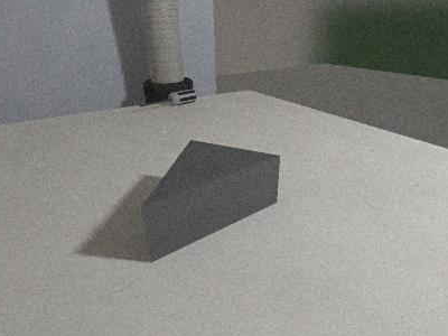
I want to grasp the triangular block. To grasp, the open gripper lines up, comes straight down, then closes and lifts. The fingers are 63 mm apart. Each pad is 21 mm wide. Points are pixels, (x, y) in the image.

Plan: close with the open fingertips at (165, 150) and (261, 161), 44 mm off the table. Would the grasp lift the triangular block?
No.
